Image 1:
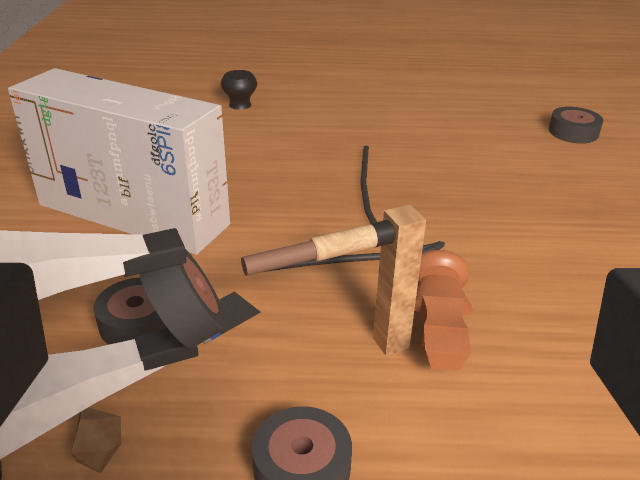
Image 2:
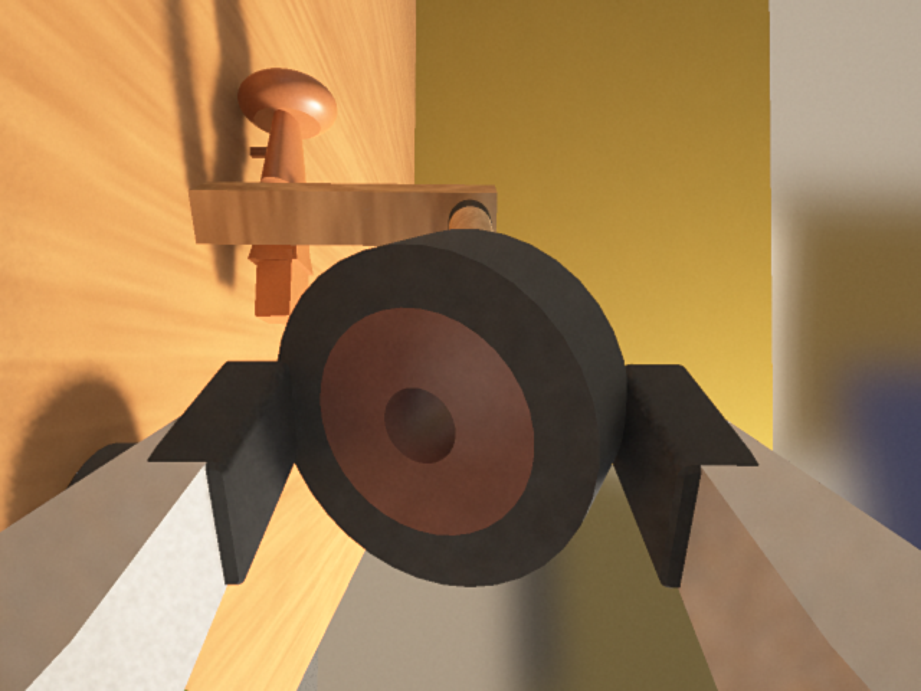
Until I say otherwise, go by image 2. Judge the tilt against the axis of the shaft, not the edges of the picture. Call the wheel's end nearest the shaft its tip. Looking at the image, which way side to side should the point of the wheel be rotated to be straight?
Left
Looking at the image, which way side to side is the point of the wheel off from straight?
Right
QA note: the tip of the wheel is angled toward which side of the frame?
Right
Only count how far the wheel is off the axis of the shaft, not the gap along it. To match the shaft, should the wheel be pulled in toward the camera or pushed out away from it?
Pulled in
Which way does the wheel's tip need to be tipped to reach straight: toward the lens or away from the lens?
Toward the lens, by 7°.
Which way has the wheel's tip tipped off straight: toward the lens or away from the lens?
Away from the lens, by 7°.
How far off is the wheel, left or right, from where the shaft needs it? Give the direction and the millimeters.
1.1 mm left
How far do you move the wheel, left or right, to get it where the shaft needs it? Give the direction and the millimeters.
1.1 mm right
